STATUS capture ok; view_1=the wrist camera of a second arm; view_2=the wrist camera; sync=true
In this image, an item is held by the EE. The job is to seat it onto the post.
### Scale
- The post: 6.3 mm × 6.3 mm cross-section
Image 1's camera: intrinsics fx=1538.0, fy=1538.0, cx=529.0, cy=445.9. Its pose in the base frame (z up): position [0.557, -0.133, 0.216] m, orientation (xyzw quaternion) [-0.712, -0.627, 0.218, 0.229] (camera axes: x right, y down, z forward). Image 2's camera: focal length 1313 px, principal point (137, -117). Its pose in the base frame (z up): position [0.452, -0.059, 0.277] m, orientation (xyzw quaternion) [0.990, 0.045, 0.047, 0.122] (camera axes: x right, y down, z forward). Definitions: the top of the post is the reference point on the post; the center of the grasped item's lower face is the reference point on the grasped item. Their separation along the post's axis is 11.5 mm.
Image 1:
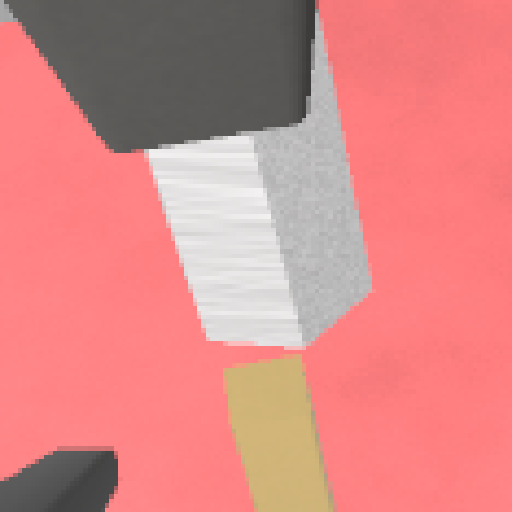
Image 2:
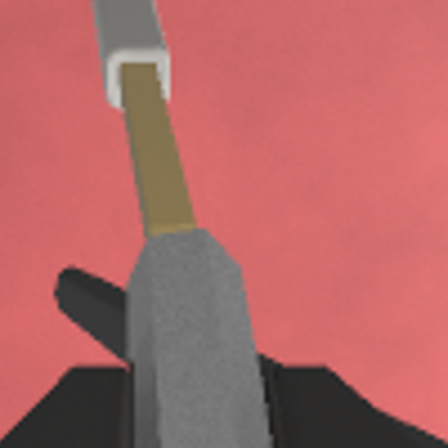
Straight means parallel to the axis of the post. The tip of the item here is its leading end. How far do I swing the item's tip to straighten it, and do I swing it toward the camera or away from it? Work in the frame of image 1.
3.3°, away from the camera
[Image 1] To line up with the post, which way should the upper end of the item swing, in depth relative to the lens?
Toward the lens
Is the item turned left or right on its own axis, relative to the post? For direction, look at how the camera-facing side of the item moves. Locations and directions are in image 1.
left
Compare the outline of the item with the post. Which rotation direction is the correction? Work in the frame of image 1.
Counterclockwise
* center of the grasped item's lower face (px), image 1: (279, 286)
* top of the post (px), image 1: (267, 391)
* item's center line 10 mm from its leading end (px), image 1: (252, 181)
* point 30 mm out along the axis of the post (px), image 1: (191, 96)
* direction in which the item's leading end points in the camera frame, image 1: [0.06, 0.64, 0.77]
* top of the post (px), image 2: (173, 246)
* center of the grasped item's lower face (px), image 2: (183, 274)
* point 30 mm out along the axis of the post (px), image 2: (202, 386)
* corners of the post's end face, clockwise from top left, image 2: (149, 226), (197, 224), (196, 267), (149, 269)
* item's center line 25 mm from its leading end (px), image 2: (197, 407)
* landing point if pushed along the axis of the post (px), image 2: (173, 228)
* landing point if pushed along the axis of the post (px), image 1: (301, 384)
